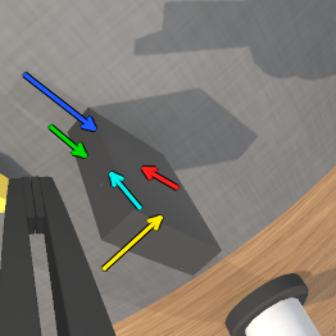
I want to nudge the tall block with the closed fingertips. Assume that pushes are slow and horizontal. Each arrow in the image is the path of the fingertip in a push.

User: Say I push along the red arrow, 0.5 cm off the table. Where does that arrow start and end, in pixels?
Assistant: From (176, 187) to (143, 168)

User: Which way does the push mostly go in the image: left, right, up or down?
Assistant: left

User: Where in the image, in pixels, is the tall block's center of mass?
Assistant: (139, 188)

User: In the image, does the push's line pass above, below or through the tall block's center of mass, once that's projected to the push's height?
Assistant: Through it

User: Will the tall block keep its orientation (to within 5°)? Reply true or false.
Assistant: true
